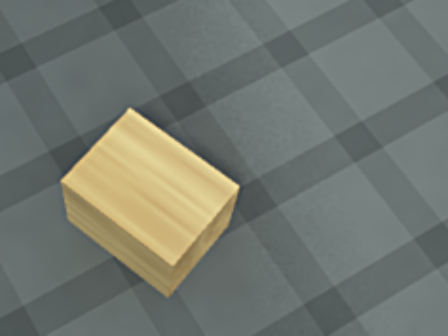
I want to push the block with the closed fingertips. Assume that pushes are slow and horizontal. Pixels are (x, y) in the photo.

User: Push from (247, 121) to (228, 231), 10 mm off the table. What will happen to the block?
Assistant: It slides, and turns clockwise by about 40° (seen from above).

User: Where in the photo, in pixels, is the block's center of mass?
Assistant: (149, 204)

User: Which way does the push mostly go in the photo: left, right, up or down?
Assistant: down
